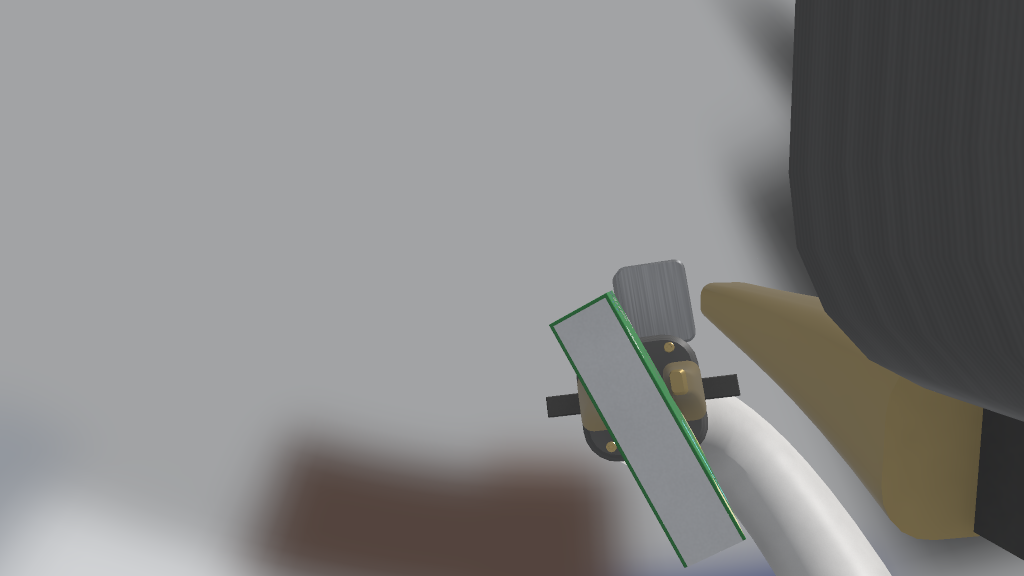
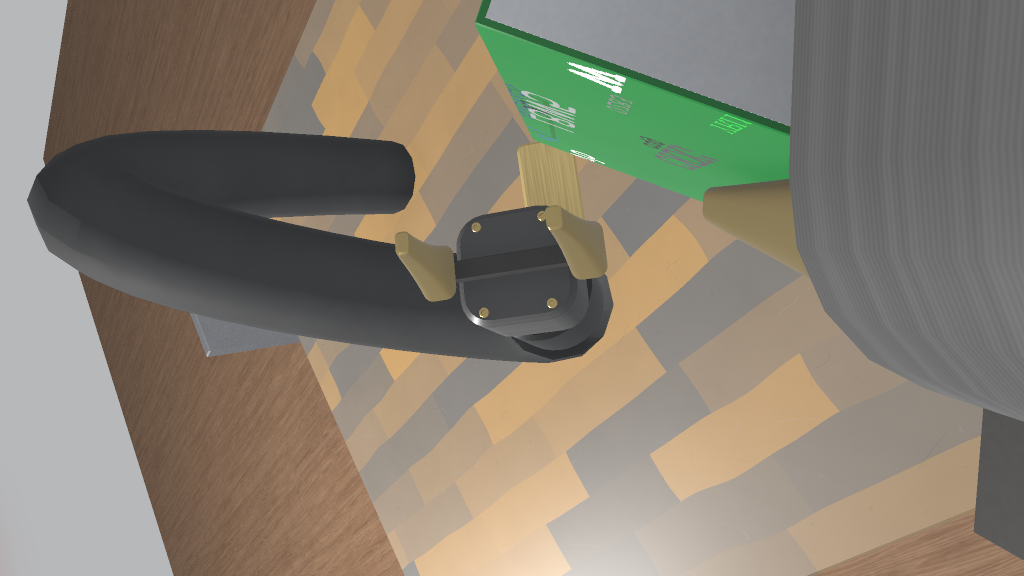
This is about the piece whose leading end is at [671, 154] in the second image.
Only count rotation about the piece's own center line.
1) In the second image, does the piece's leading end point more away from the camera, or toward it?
away

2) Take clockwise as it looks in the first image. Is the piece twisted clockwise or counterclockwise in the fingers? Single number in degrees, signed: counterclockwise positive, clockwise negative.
21
